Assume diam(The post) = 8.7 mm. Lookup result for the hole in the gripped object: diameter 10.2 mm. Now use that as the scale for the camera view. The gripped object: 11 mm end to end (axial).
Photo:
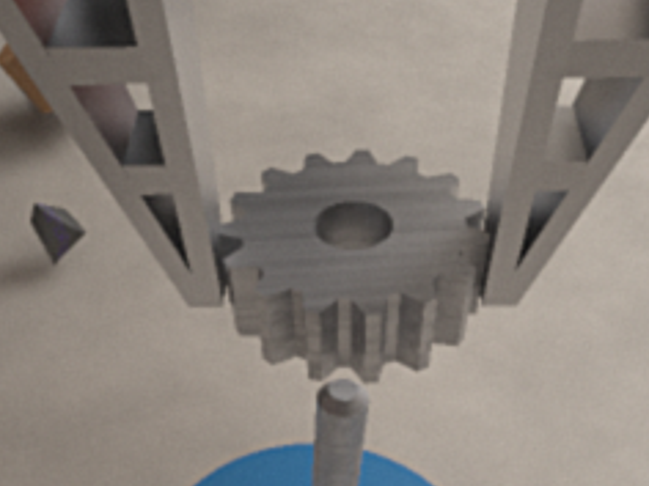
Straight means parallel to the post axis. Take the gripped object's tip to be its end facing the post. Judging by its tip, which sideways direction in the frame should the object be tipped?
Left
